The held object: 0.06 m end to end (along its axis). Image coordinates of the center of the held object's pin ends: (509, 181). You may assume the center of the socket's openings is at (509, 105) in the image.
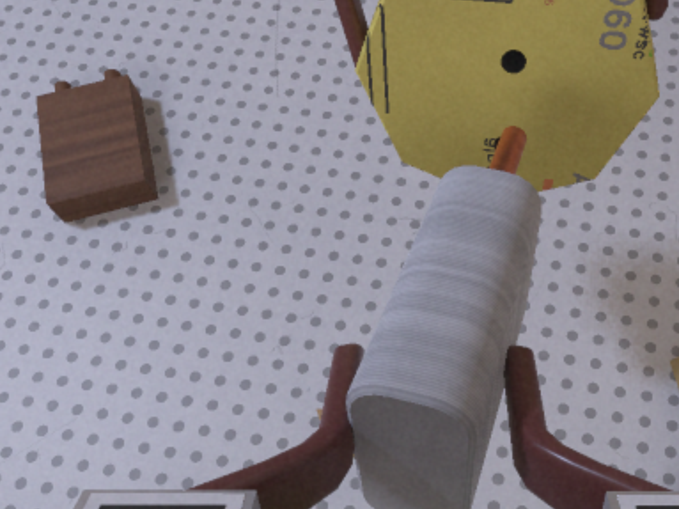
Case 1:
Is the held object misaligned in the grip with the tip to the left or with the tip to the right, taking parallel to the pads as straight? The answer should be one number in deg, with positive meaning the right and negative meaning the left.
15
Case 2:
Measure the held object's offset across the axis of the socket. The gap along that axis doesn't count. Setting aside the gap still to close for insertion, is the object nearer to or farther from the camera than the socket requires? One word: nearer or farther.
nearer
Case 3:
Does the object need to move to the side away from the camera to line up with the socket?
Yes
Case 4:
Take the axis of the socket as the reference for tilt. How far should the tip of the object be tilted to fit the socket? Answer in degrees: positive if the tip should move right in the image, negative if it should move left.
-9°
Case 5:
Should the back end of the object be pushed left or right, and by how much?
Right, 9°
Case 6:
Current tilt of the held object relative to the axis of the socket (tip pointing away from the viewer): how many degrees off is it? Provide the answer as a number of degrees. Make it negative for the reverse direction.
0
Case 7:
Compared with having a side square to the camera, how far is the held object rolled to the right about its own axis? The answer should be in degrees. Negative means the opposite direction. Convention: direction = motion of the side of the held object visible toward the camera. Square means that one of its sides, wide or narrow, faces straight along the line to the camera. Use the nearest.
-10
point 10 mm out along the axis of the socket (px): (506, 135)
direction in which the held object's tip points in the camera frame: [0.25, -0.76, 0.60]
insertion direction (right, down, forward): [0.09, -0.79, 0.61]
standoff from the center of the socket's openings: 25.3 mm
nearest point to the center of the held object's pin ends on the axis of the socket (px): (501, 187)
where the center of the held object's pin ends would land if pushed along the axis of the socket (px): (516, 99)
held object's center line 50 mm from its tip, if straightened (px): (490, 418)
